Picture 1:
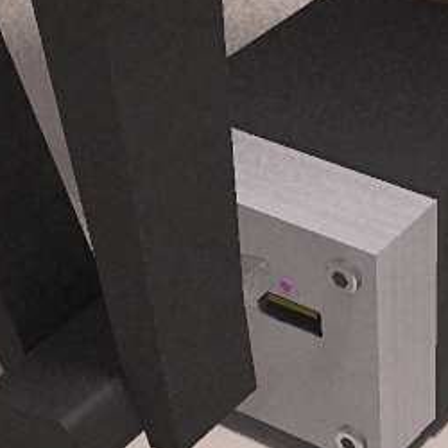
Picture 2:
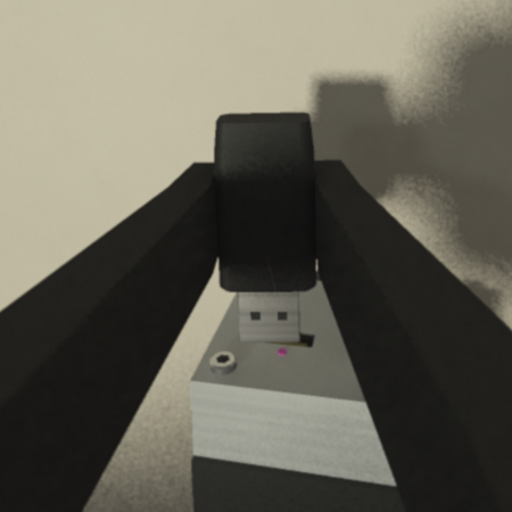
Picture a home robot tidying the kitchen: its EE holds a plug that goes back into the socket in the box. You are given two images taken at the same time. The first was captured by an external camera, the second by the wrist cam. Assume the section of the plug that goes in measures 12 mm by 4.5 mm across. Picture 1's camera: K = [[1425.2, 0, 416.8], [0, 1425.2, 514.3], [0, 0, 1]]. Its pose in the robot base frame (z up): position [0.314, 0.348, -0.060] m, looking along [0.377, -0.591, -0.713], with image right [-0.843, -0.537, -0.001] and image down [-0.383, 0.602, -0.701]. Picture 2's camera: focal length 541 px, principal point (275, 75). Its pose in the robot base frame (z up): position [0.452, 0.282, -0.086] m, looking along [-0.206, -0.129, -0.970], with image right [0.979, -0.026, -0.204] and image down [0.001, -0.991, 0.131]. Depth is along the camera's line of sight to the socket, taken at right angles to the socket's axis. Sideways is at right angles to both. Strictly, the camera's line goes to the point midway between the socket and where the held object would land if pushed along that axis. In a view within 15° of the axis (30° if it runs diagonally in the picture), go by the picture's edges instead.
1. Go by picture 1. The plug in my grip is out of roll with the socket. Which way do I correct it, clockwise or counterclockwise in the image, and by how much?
Clockwise, by 10°.

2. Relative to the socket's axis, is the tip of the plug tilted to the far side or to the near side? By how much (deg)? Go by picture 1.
0°

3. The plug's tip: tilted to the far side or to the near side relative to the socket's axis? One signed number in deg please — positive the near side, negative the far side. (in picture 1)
0

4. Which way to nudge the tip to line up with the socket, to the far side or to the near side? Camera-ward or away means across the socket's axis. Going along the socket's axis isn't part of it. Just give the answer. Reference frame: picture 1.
far side

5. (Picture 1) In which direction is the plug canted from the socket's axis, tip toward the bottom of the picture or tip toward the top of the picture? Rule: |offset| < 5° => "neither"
neither
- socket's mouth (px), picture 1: (289, 312)
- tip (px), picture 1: (241, 265)
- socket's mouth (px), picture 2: (286, 337)
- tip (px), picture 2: (270, 336)
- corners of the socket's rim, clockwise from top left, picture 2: (262, 328), (315, 333), (312, 347), (257, 341)
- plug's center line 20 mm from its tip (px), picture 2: (267, 241)
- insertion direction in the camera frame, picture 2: [0.03, 0.99, 0.13]
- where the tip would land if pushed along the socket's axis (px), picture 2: (271, 384)
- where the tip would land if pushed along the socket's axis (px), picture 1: (283, 230)
